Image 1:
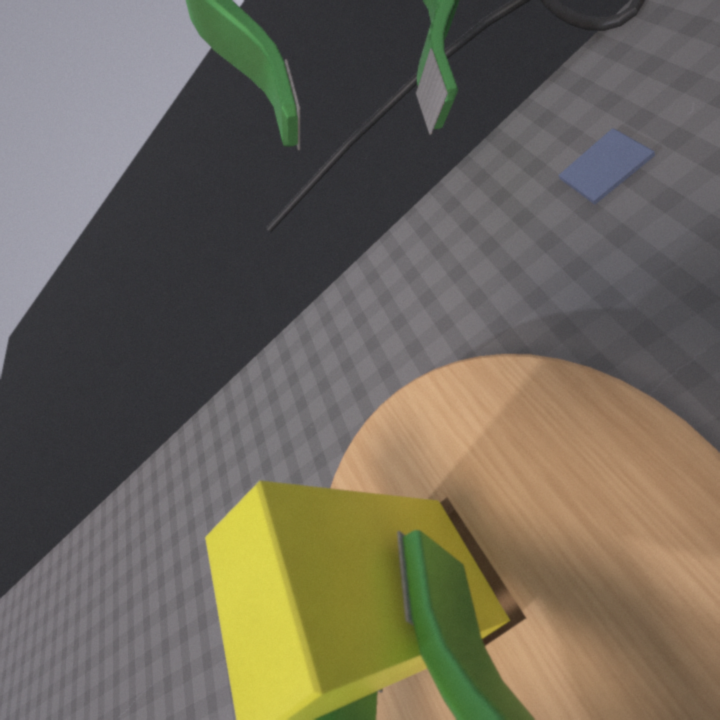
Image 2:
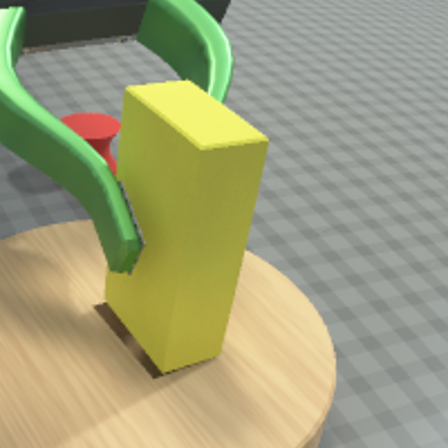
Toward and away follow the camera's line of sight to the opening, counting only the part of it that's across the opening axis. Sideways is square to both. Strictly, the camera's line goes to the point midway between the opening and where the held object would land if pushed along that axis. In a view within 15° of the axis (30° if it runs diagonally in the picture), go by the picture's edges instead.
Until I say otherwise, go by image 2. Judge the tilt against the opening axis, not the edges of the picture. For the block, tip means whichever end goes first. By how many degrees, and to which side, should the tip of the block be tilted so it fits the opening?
3° to the right

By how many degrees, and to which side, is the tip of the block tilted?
3° to the left

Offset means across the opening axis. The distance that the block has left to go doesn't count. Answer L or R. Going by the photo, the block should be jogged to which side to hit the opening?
L

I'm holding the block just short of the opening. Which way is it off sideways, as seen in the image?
Right.

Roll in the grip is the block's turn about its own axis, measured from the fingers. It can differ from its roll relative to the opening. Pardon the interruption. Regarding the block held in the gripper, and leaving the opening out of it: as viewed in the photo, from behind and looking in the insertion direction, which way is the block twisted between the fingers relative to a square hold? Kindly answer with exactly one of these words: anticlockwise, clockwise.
anticlockwise
